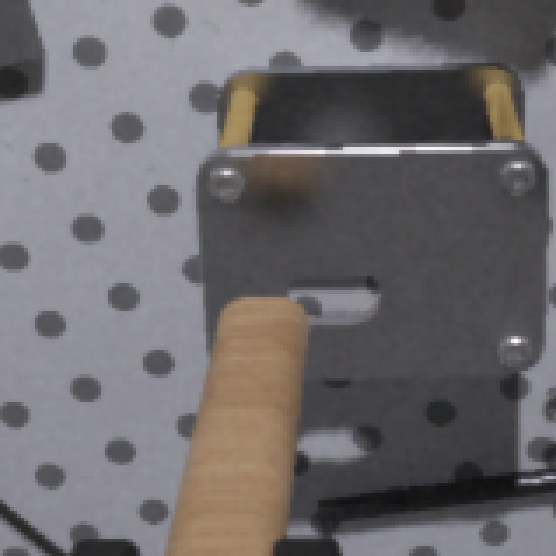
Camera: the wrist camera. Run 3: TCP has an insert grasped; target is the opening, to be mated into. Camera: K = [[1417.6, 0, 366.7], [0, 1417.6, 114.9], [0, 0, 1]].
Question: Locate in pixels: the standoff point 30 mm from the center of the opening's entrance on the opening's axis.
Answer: (330, 388)
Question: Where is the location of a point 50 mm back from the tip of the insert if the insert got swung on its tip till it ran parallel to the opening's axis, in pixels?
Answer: (239, 523)
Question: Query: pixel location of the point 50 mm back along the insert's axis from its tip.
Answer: (232, 513)
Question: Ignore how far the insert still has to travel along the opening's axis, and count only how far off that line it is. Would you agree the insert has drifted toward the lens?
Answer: Yes
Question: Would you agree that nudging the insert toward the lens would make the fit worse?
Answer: Yes
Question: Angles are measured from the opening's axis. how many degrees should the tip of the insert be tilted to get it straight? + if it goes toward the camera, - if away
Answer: +2°
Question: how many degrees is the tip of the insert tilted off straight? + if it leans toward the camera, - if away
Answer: -2°
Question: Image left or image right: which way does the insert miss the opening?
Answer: Image left
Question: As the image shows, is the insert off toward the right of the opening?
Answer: No
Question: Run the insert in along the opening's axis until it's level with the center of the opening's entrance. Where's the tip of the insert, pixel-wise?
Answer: (272, 256)
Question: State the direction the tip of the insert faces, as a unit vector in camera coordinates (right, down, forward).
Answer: [0.01, -0.34, 0.94]
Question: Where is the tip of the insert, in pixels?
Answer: (264, 324)
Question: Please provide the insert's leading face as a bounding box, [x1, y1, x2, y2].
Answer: [219, 296, 308, 351]
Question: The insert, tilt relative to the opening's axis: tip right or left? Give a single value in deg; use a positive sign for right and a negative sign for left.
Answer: +1
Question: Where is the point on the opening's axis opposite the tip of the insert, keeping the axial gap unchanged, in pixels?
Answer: (331, 367)
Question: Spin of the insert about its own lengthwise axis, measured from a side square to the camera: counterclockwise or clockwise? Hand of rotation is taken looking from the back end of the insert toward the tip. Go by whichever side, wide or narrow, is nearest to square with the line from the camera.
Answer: Counterclockwise
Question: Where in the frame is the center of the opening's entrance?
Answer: (334, 296)
